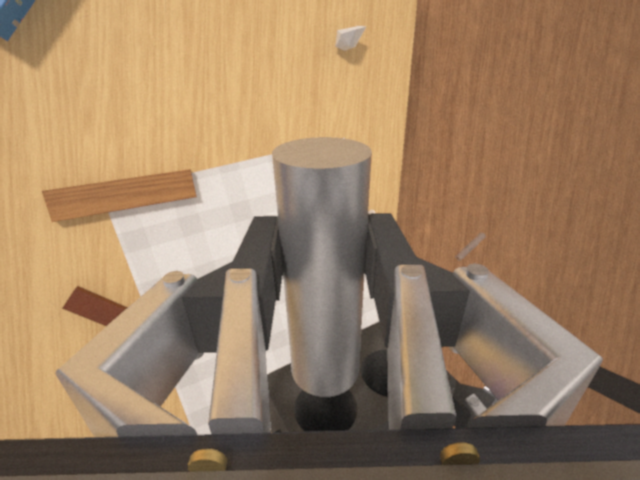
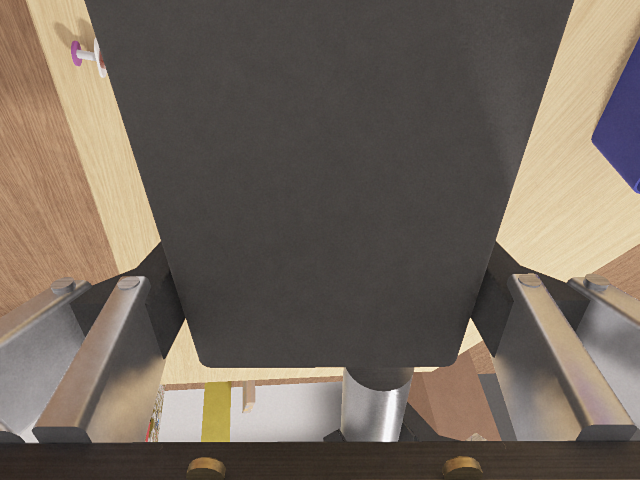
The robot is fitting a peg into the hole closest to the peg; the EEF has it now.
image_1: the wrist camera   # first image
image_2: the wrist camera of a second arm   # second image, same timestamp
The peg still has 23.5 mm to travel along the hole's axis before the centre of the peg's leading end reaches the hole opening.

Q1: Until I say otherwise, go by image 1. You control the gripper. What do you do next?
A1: Shift the peg 2 mm to the near side. Then push it straight in.
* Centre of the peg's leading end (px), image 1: x=325, y=366
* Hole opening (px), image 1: x=325, y=407
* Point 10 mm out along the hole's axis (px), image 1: x=325, y=392
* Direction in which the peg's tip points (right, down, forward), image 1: [0.02, 0.85, 0.52]
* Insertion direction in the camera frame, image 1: [0.02, 0.85, 0.52]
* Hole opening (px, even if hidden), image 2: x=388, y=320
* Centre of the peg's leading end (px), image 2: x=378, y=359
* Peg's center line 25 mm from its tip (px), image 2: x=373, y=396
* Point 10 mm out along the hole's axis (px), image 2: x=386, y=339
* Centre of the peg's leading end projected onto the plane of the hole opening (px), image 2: x=384, y=316
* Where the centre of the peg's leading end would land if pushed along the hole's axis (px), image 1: x=325, y=402
